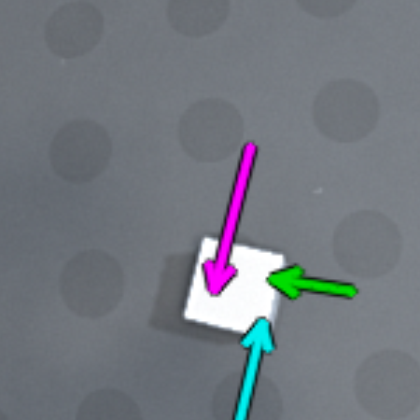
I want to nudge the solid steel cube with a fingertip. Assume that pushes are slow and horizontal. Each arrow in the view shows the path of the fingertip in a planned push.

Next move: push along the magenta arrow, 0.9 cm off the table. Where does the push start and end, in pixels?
From (250, 147) to (214, 289)

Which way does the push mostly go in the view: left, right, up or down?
down

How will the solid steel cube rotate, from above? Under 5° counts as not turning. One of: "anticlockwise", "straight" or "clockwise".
anticlockwise
